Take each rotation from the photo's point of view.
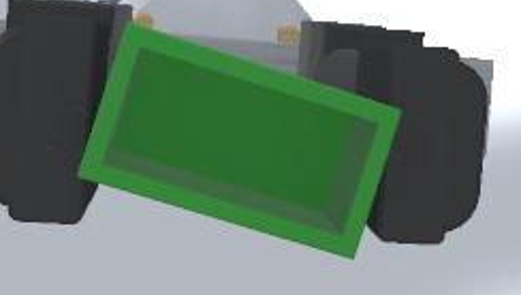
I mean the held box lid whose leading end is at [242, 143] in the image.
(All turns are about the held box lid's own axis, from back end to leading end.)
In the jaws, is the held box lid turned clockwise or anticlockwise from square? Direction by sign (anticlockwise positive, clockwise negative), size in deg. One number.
-13

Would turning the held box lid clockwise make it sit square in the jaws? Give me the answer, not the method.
No
